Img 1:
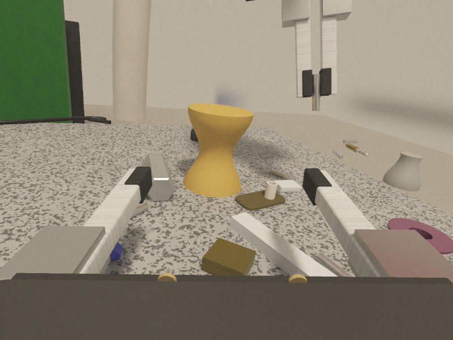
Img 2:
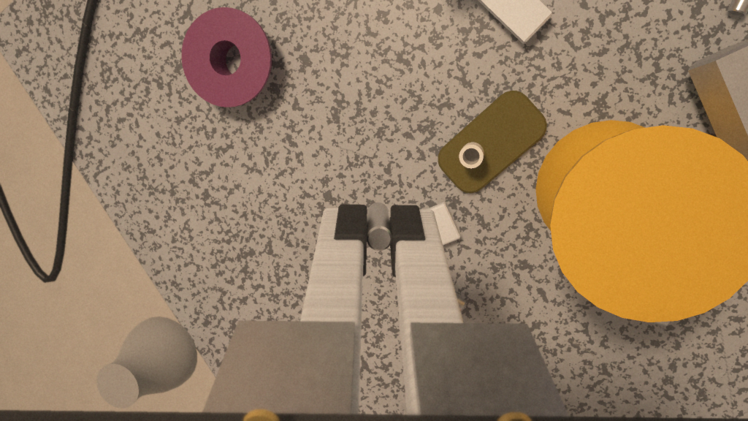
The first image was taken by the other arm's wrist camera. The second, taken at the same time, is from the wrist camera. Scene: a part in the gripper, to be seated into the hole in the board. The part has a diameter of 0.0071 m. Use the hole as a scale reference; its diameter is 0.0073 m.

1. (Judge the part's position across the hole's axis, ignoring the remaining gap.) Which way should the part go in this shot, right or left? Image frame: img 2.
It should go right.

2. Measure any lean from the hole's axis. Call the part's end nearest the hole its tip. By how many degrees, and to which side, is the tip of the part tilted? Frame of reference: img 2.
13° to the left

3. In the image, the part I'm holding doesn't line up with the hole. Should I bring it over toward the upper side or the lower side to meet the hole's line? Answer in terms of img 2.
upper

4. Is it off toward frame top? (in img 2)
No

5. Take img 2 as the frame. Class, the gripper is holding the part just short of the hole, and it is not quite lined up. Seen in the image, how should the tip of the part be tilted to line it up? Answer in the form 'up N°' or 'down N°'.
down 2°
